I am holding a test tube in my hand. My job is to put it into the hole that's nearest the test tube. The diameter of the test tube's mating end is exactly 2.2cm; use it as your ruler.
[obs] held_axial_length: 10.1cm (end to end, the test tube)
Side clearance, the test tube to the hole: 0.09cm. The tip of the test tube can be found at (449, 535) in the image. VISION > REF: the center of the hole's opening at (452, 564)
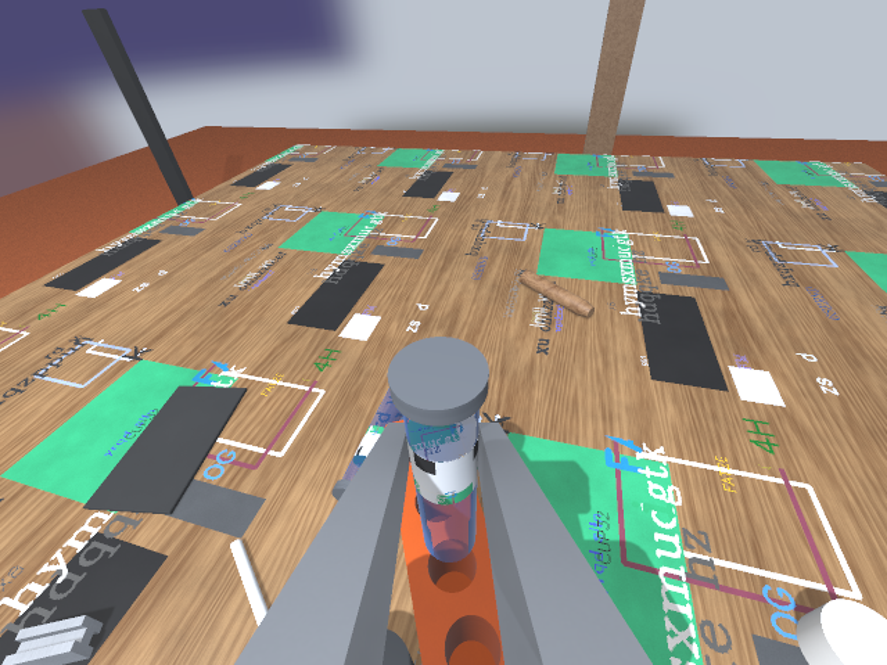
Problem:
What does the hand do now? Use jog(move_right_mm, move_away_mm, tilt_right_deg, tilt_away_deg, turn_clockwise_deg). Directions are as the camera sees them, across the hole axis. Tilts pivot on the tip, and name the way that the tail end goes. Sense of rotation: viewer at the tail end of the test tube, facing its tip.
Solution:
jog(0.0, 0.6, 0, 0, 0)
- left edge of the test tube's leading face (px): (426, 537)
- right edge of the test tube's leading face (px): (472, 533)
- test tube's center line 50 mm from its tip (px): (445, 473)
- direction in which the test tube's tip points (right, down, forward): [0.04, 0.76, 0.65]
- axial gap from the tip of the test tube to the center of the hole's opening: 3.5 cm
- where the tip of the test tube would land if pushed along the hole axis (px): (452, 566)
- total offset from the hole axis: 0.1 cm
